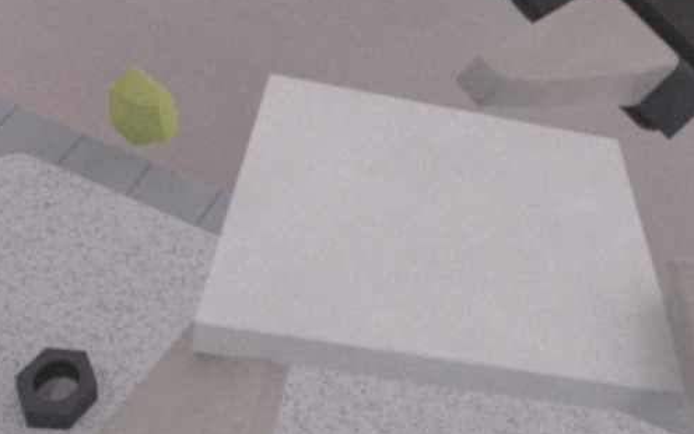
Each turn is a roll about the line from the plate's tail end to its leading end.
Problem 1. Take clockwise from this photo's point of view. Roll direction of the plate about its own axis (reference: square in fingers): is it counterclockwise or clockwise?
clockwise

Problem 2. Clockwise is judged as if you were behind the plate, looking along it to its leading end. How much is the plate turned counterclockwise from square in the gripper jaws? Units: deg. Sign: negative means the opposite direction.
-14.5

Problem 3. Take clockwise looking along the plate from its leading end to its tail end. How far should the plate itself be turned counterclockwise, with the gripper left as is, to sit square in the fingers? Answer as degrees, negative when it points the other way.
-14.5

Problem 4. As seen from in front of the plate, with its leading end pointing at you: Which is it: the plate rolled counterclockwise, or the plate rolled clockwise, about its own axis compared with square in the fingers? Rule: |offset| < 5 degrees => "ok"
counterclockwise
